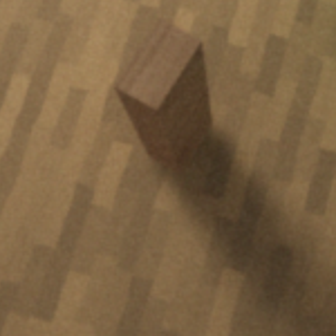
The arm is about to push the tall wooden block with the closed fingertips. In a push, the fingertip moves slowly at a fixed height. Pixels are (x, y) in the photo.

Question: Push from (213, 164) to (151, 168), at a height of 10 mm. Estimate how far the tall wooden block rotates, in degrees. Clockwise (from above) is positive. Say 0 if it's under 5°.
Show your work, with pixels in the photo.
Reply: In the photo, it goes mostly left.
The center of mass is at (171, 108). Projected to the push's height, it's at (179, 135).
The push's line passes below the center of mass.
Pushing left, below the center of mass, turns it clockwise.
Answer: 42
